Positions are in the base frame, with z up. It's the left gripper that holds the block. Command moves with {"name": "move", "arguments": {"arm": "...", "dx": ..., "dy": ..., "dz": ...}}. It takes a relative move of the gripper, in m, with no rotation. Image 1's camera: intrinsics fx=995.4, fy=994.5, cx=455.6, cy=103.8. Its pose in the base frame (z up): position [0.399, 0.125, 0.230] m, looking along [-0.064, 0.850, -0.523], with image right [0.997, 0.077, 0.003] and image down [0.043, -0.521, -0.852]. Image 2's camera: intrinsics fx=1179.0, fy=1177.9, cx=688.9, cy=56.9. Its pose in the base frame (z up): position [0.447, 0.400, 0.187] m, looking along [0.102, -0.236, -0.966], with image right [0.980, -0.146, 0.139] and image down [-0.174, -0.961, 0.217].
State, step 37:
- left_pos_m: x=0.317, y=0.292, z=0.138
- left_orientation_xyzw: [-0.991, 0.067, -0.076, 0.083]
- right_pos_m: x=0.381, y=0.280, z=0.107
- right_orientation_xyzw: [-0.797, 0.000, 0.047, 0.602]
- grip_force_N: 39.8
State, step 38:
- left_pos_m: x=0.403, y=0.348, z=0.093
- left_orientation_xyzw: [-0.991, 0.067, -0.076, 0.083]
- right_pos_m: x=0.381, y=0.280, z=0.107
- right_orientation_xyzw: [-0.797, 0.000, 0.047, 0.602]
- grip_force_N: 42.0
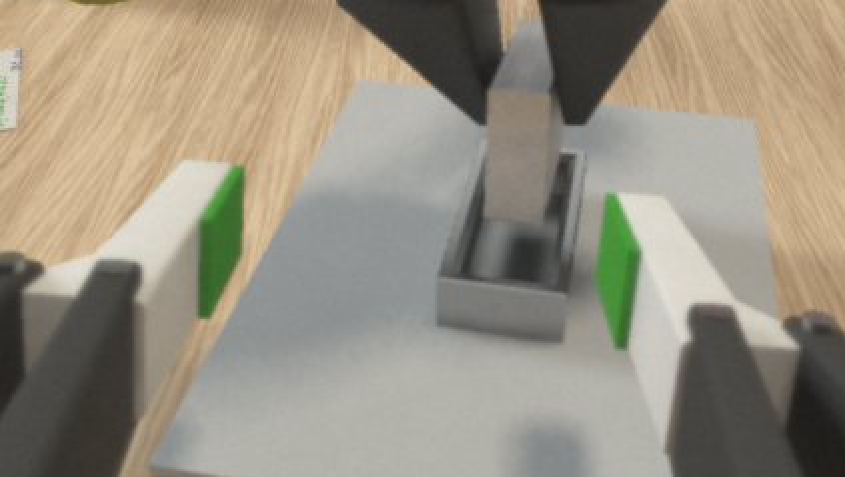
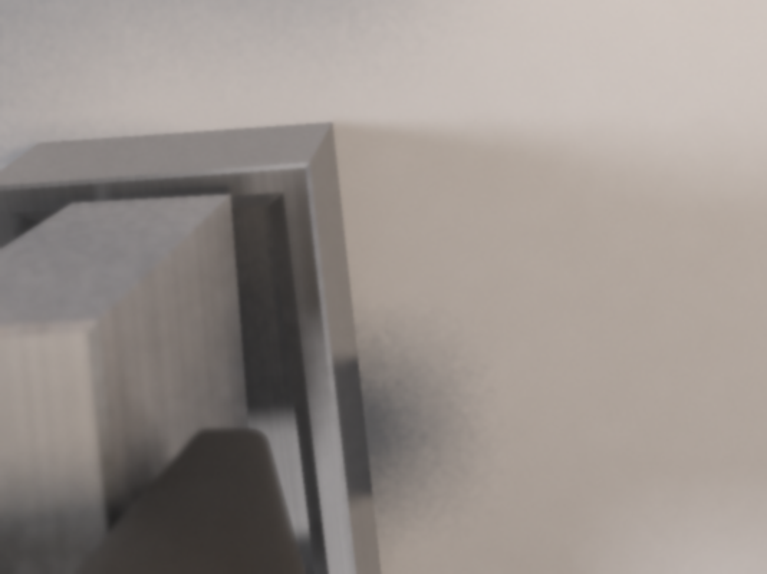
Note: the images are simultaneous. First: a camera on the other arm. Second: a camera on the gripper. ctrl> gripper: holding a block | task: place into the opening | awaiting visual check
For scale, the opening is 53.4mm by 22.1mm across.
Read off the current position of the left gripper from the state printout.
x=0.403, y=0.348, z=0.093

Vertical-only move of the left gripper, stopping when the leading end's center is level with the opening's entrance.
{"name": "move", "arguments": {"arm": "left", "dx": 0.000, "dy": 0.000, "dz": -0.005}}

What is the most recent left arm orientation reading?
[-0.991, 0.067, -0.076, 0.083]
